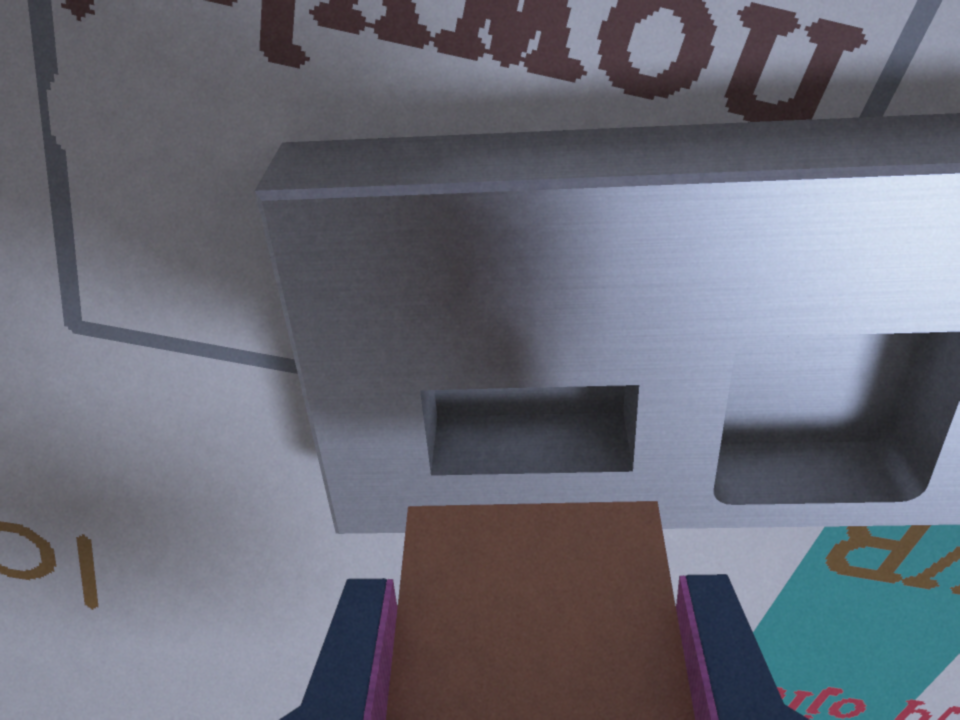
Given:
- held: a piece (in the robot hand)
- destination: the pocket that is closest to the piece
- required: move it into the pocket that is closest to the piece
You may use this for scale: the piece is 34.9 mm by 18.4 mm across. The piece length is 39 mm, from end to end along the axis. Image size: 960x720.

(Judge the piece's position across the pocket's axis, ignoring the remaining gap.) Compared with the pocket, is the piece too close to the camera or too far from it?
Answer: Too close

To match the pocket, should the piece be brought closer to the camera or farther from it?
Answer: Farther

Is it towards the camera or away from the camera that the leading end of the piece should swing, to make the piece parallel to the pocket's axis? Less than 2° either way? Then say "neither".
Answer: Away

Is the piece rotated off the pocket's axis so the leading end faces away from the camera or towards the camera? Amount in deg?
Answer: Towards, 6°
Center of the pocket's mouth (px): (530, 432)
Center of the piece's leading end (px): (532, 540)
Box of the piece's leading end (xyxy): [408, 499, 657, 577]
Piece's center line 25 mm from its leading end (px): (538, 706)
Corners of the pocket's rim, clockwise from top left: (420, 390), (639, 384), (633, 471), (430, 475)
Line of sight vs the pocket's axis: 42°
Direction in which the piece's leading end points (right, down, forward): [0.02, -0.68, 0.74]
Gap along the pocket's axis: 25 mm
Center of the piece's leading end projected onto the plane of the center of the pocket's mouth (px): (529, 426)
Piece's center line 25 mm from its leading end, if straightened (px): (536, 696)
